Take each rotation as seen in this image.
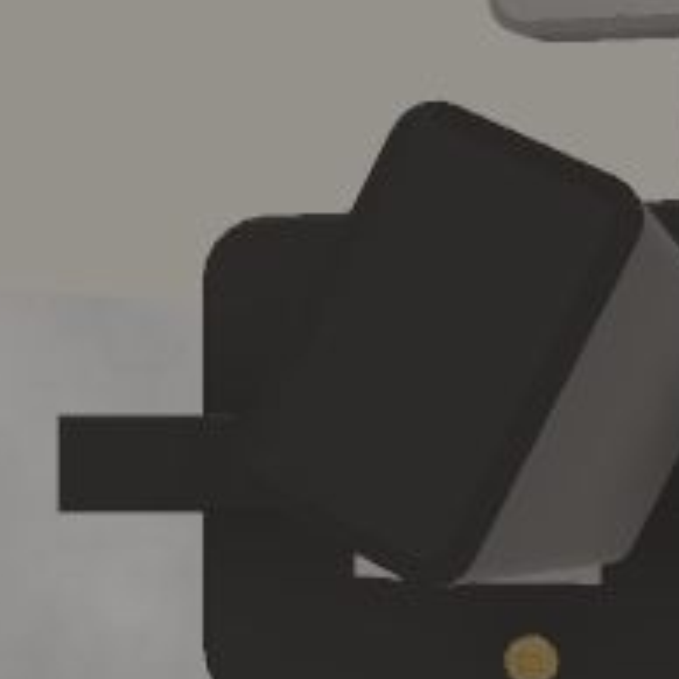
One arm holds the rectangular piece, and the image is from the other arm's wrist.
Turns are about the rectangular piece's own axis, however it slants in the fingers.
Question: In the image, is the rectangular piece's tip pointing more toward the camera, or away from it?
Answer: toward
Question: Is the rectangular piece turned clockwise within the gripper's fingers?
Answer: yes
